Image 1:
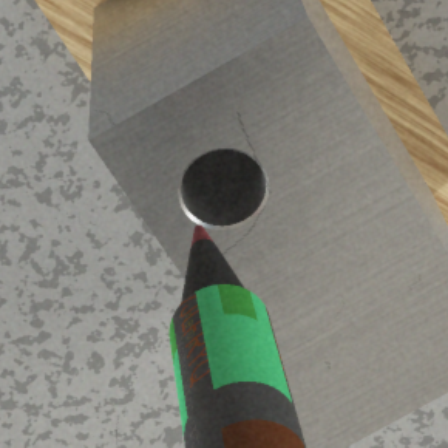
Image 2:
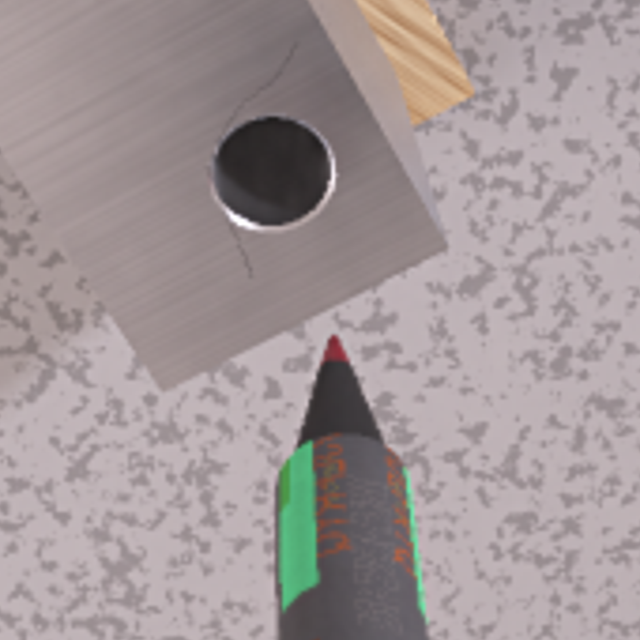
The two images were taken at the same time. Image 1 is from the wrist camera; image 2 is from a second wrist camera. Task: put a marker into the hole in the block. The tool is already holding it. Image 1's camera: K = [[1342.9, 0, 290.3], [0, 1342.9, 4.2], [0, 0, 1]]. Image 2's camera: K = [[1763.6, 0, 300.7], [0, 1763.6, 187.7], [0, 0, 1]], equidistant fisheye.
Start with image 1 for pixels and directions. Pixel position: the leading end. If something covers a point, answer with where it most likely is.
(198, 228)
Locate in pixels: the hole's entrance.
(223, 189)
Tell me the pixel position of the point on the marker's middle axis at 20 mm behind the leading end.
(214, 304)
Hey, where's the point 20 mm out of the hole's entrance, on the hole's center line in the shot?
(234, 256)
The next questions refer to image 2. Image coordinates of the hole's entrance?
(272, 174)
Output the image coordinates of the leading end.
(333, 340)
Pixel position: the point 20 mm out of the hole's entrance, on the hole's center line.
(280, 252)
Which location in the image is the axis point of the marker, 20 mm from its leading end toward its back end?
(340, 453)
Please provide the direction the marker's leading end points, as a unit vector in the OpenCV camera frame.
[-0.02, -0.43, 0.90]
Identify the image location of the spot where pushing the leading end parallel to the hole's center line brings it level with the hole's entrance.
(318, 234)
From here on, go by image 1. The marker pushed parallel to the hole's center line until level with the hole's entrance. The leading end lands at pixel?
(189, 147)
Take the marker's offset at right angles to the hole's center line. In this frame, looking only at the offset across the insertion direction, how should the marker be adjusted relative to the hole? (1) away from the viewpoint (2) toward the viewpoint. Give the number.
1
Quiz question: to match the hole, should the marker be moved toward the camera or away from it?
Away from it
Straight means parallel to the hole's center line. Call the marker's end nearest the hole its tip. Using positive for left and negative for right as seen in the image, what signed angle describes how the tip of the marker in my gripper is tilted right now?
2°
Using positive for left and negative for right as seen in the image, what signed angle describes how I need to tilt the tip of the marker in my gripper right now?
-2°
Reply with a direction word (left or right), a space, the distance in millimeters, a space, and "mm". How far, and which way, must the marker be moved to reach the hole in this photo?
right 4.3 mm
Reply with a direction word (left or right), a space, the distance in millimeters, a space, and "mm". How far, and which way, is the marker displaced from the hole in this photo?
left 4.3 mm
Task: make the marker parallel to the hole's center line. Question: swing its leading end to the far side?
no
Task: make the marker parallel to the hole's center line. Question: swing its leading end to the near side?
yes
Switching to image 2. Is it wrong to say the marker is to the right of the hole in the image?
No
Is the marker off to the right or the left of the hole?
It's off to the right.
